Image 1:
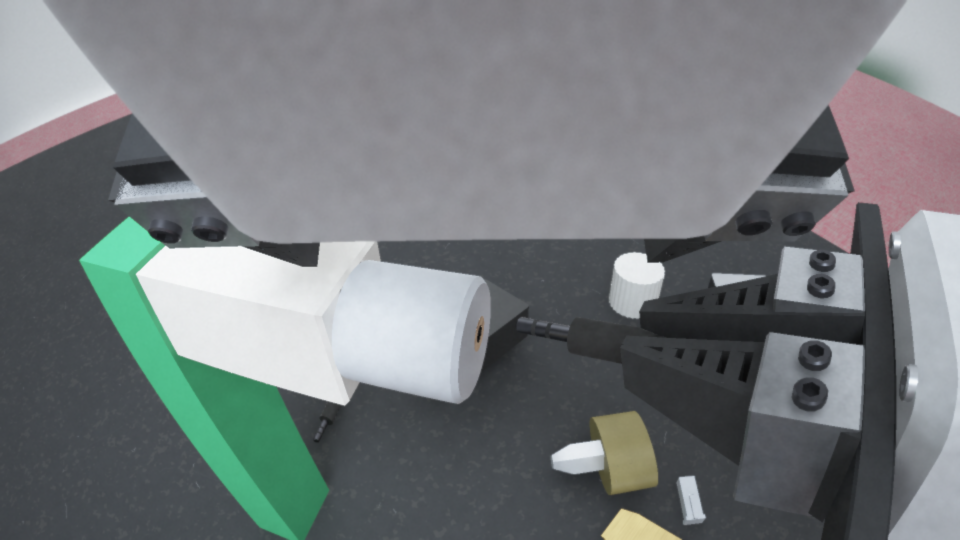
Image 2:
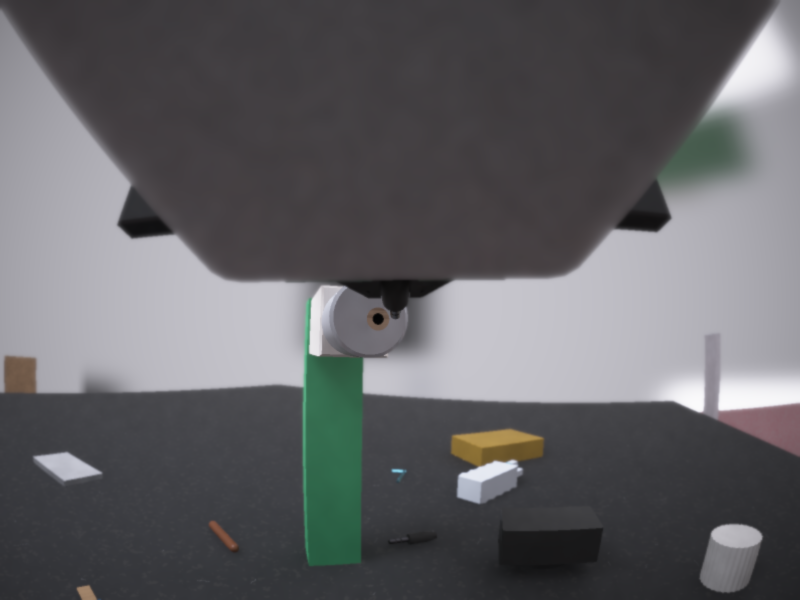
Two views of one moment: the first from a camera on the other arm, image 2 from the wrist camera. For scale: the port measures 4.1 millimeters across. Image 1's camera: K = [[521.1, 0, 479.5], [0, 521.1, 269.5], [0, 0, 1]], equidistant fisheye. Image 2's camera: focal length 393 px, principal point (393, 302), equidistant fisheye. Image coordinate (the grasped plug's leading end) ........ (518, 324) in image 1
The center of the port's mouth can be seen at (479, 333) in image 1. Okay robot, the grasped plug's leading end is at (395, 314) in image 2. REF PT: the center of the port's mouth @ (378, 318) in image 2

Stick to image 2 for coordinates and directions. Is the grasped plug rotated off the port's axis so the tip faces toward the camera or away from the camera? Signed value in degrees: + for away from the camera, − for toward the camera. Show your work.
Tip at (395, 314)
20 mm back along its center line: (395, 291)
If it were straight, that would be at (415, 309)
The difference has a component of 13.4 px toward the camera
At about 3.36 px/mm, that's 13.4 / 3.36 = 4.0 mm
Its rear end leans asin(4.0 / 20) = 12° that way, so its tip points away from the camera
=> 12
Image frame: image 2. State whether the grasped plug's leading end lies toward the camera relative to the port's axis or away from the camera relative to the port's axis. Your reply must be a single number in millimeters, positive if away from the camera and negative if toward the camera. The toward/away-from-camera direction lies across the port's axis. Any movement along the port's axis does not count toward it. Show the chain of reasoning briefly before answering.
Image 2: tip at (395, 314), port at (378, 318)
Image 1: tip at (518, 324), port at (479, 333)
Let g be the gap along the axis, d the offset away from image 2's camera, and s the offset downward in image 2
s ≈ 0.2 mm
In image 2 it looks 5.9 mm out along the axis: 0.25 g + 0.97 d = 5.9
In image 1 it looks 8.2 mm out along the axis: 0.98 g + 0.09 d + 0.19 s = 8.2
Solving: g = 8.0 mm, d = 4.0 mm
=> 4.0
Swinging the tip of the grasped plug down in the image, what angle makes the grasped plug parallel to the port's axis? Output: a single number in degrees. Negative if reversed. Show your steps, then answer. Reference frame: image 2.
Tip at (395, 314)
20 mm back along its center line: (395, 291)
If it were straight, that would be at (415, 309)
The difference has a component of 22.4 px up in the image
At about 3.56 px/mm, that's 22.4 / 3.56 = 6.3 mm
Its rear end leans asin(6.3 / 20) = 18° that way, so its tip points down in the image
=> -18
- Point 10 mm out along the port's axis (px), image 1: (523, 341)
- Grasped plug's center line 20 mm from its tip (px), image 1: (601, 340)
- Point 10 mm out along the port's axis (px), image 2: (385, 316)
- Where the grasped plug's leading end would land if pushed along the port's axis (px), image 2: (389, 316)
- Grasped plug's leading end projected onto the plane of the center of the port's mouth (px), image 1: (483, 318)
